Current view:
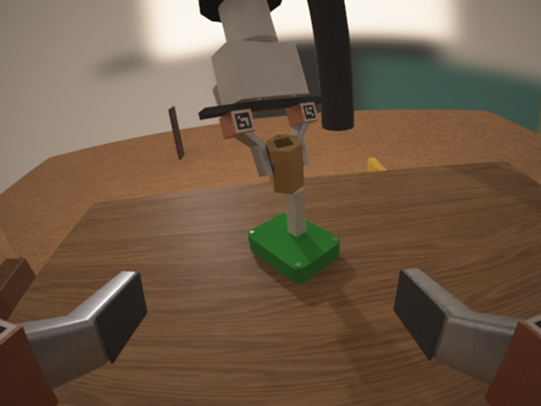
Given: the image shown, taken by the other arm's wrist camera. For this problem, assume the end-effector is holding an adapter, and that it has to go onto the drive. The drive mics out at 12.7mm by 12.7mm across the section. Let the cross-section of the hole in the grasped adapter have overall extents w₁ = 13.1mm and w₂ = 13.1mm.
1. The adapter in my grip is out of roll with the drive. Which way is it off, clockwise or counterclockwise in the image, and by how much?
Clockwise, by 24.3°.
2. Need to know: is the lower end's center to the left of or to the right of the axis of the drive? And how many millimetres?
6.1 mm left
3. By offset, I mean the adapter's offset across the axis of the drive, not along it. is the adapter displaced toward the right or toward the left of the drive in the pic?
toward the left
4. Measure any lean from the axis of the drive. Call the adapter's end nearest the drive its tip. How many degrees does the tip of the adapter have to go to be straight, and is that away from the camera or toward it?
11.0°, toward the camera
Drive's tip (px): (294, 187)
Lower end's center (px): (286, 183)
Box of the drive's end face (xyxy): [285, 183, 303, 191]
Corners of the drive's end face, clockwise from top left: (285, 187), (294, 183), (303, 187), (294, 191)
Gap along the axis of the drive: 4.1 mm
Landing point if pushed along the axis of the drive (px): (287, 188)
